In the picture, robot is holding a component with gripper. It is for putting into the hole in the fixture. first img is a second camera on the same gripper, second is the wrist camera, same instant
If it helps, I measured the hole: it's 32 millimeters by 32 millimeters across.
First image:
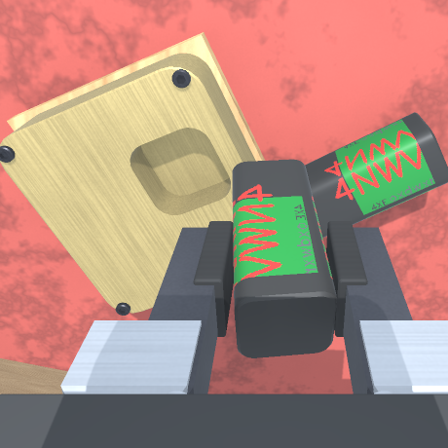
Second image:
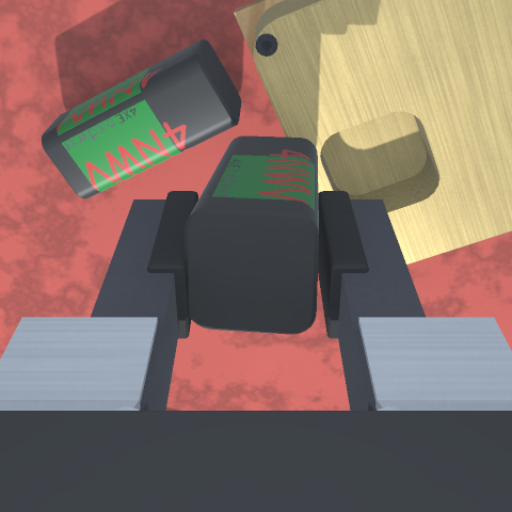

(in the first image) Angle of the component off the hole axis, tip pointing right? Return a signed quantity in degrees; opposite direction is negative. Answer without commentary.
-7
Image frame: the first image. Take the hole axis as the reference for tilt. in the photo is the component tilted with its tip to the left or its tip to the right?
left
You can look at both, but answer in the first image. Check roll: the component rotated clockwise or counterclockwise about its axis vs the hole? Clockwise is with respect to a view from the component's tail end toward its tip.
clockwise
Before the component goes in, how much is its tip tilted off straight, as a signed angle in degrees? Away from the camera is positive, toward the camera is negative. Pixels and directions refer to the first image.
-8°
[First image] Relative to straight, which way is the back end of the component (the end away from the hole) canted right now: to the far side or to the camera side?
Far side
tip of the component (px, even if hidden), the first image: [269, 188]
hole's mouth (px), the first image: [181, 173]
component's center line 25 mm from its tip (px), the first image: [275, 238]
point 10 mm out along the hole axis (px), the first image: [176, 186]
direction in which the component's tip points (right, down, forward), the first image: [-0.10, -0.58, 0.81]
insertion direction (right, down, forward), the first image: [-0.01, -0.44, 0.90]
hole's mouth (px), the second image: [380, 167]
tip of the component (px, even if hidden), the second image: [271, 179]
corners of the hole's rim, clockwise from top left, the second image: [312, 141], [416, 103], [445, 193], [347, 226]
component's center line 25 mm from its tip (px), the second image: [264, 211]
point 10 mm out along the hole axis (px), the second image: [386, 183]
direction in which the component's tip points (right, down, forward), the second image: [0.10, -0.22, 0.97]
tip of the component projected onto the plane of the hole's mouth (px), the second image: [271, 163]
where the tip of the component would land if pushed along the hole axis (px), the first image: [269, 175]
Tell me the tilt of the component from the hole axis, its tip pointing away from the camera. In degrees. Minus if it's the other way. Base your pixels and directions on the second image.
10
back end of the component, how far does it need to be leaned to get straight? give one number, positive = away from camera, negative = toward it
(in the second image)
+10°
